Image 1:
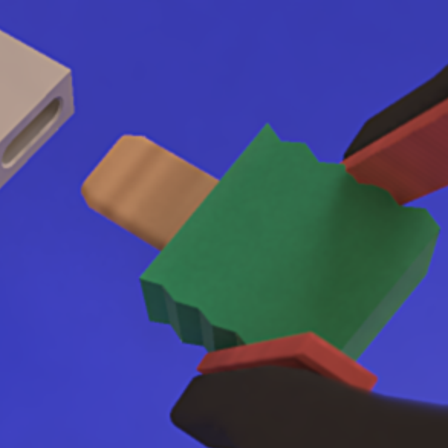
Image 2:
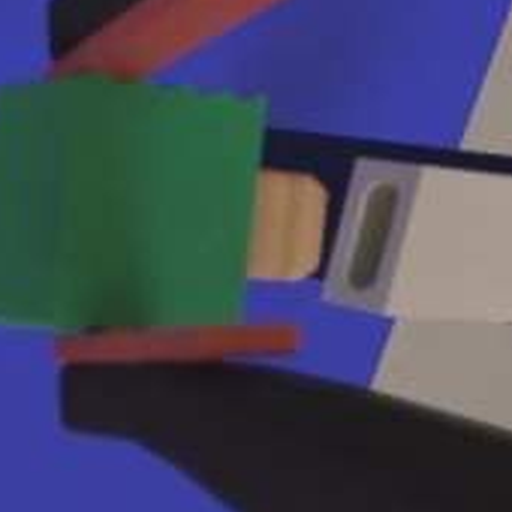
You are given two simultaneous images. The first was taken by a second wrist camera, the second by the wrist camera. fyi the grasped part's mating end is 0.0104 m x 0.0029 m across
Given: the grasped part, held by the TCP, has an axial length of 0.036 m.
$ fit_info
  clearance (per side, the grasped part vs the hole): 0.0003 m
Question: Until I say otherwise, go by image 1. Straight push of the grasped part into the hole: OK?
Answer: Not yet. Twist the grasped part 9 degrees clockwise, as seen from its back end. Shift the grasped part 1.0 mm toward the bottom of the picture and 2.4 mm to the far side. Then slide it straight in.

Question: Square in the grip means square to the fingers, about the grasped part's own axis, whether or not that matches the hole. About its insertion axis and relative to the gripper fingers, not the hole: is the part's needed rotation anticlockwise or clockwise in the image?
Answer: anticlockwise

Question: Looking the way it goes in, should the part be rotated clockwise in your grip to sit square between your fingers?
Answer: No

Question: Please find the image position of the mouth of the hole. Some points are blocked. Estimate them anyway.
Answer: [32, 132]

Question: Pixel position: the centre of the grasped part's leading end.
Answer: [103, 164]

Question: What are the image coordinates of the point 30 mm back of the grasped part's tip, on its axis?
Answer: [323, 296]

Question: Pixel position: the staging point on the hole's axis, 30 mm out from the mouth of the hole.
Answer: [233, 253]

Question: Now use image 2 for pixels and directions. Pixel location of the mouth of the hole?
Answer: [370, 235]

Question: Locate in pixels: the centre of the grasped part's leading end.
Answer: [312, 229]

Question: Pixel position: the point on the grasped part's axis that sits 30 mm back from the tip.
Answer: [74, 207]

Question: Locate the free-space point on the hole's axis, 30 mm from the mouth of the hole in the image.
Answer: [150, 215]

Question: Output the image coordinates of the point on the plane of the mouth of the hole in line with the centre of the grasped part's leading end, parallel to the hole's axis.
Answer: [393, 236]

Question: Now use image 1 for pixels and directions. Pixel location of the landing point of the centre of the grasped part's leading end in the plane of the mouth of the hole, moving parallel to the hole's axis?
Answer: [29, 120]

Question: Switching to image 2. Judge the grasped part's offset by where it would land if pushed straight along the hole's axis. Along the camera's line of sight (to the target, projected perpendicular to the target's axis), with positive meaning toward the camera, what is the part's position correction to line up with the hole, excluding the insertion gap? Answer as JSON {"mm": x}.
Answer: {"mm": -2.6}

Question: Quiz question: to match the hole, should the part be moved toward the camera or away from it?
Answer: Away from it
